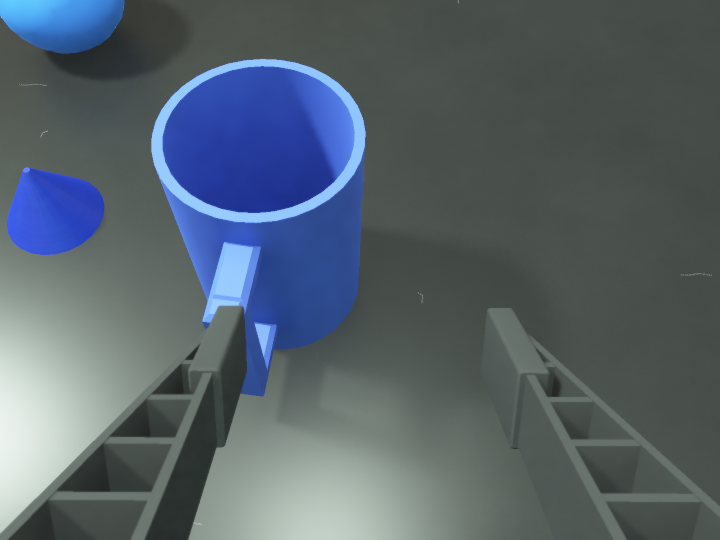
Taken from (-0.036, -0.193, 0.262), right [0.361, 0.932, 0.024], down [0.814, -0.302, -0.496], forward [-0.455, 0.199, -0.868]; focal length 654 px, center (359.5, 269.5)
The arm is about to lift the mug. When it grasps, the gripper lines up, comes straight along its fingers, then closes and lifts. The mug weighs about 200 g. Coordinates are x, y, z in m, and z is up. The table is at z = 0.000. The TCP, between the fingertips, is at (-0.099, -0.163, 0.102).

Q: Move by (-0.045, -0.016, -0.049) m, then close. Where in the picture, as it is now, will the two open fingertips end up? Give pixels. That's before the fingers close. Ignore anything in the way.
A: (184, 300) and (361, 302)

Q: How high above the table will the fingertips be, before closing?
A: 0.053 m

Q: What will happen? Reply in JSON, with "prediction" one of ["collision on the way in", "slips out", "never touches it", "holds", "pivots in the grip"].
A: {"prediction": "holds"}
